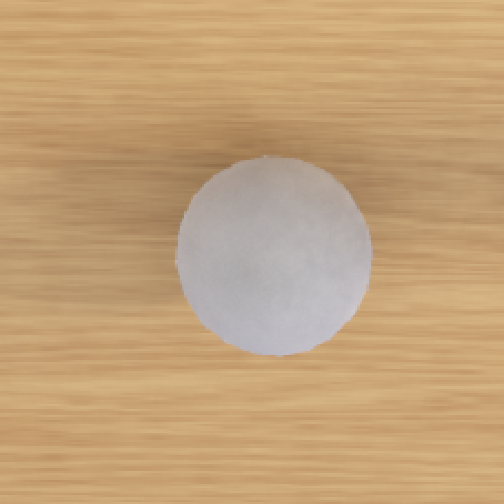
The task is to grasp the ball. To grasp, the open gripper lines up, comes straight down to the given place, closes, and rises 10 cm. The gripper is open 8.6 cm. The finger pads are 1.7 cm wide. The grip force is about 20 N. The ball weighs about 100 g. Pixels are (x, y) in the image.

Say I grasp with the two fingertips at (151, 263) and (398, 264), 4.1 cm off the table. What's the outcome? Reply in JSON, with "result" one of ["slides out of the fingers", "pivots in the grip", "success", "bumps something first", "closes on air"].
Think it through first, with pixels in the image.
Way in: clear.
The fingers overlap it by 2.8 cm from their tips.
Width at the pads: 6.6 cm
Once gripped, the pads press on it about 10° from head-on.
Weight: about 100 g
Center of mass: (273, 253), 0.1 cm horizontally from the middle of where it's gripped
The pads can hold that.
Answer: {"result": "success"}
